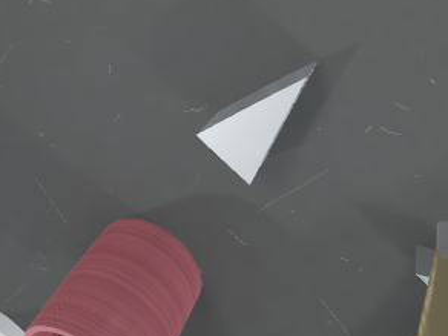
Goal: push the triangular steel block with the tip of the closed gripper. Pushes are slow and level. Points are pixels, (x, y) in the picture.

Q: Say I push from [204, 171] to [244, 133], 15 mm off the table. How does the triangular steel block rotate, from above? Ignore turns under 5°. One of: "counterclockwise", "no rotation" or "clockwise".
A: no rotation
